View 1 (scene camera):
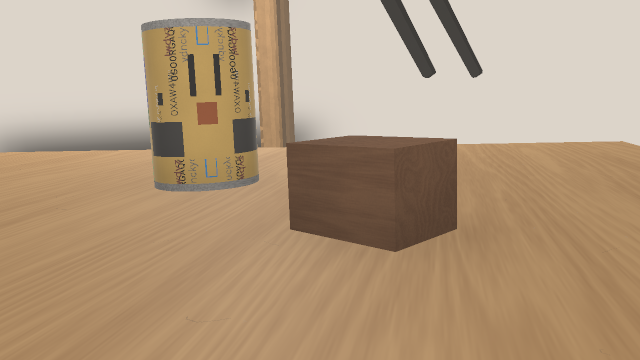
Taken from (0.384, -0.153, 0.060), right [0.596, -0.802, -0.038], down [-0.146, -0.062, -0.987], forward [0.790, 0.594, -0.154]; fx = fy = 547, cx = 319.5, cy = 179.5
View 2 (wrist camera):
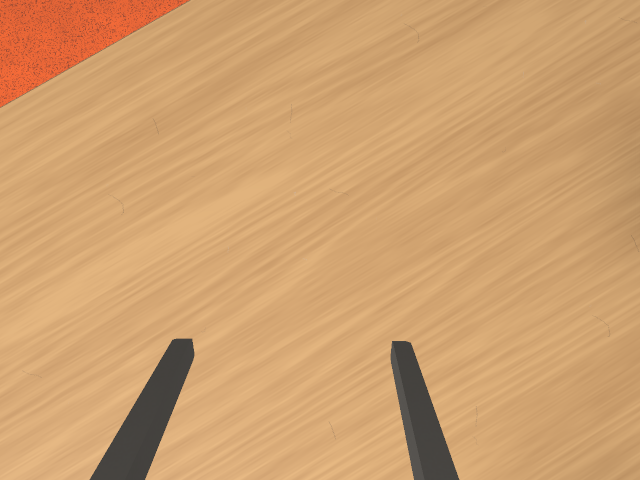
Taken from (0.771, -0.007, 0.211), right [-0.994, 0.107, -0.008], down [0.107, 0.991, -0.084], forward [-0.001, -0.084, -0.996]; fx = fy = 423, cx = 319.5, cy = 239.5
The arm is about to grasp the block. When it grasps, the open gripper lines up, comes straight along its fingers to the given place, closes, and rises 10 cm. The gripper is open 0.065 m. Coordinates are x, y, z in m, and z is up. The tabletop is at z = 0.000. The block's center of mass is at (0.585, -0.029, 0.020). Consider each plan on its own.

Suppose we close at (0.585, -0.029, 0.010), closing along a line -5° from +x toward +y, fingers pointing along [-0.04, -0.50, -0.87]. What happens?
It's held firmly, and lifts cleanly.

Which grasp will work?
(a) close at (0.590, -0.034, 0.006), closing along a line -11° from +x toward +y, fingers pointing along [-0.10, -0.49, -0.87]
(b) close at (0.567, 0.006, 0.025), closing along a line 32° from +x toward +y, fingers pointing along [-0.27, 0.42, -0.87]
(a)

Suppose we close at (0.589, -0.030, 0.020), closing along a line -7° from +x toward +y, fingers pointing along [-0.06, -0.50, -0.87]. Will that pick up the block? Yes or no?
Yes

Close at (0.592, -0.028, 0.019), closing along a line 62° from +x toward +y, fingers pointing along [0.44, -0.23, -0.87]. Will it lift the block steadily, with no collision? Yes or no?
No

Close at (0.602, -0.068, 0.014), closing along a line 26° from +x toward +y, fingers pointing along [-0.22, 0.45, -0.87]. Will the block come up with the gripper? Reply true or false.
false

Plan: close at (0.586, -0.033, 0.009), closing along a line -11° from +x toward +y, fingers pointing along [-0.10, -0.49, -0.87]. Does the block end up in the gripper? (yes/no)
yes

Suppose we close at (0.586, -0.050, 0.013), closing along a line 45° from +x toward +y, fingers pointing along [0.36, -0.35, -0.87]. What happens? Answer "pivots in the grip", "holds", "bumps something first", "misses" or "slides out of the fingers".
bumps something first

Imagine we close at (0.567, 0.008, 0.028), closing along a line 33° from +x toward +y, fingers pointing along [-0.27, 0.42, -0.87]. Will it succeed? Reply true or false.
false

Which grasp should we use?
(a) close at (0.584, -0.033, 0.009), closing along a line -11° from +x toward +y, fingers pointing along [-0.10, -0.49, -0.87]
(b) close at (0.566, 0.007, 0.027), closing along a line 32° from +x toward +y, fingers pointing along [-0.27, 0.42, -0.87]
(a)

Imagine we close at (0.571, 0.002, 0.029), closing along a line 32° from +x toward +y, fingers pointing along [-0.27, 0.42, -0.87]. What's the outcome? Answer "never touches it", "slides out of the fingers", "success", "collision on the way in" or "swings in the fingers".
slides out of the fingers
